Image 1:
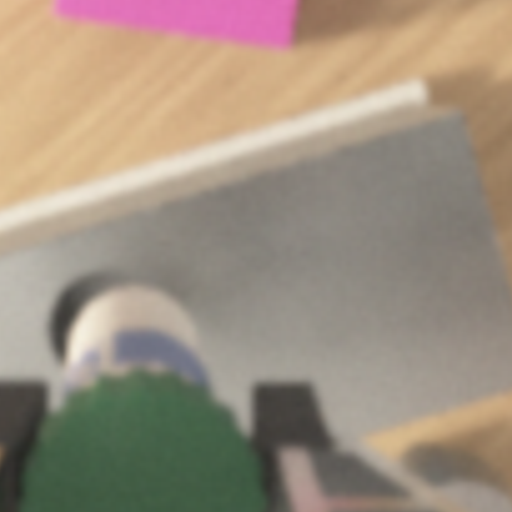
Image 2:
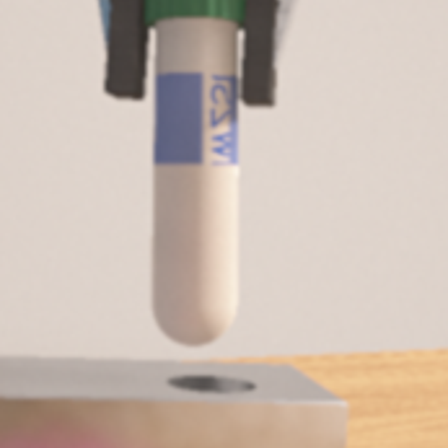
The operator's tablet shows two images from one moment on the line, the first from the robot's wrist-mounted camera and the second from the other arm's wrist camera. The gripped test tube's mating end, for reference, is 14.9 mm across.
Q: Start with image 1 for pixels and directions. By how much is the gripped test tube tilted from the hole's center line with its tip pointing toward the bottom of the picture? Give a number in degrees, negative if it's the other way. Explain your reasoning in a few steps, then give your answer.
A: Tip at (134,337)
50 mm back along its center line: (141,455)
If it were straight, that would be at (106,457)
The difference has a component of 1.4 px toward the top of the picture
At about 11.22 px/mm, that's 1.4 / 11.22 = 0.1 mm
Its tail end leans asin(0.1 / 50) = 0° that way
So: 0
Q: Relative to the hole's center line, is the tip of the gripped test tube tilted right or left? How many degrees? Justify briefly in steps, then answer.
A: Tip at (134,337)
50 mm back along its center line: (141,455)
If it were straight, that would be at (106,457)
The difference has a component of 34.3 px right
At about 11.63 px/mm, that's 34.3 / 11.63 = 2.9 mm
Its tail end leans asin(2.9 / 50) = 3° that way, so its tip points left
So: 3° left
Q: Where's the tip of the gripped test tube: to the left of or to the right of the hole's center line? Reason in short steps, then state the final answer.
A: Tip at (134,337), hole at (109,329)
Gap along the axis ≈ 6.4 mm
Pushed straight in, it lands at (136,327)
Its miss has a component of 27.0 px right
Scale that way ≈ 7.81 px/mm
Offset = 27.0 / 7.81 = 3.5 mm
So: Right
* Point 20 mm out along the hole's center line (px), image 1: (97,365)
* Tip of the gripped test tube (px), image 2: (193,345)
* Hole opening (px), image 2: (210,383)
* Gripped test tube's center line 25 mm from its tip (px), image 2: (195,201)
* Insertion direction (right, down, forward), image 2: [-0.06, 0.99, -0.08]
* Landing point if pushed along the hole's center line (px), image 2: (190,382)
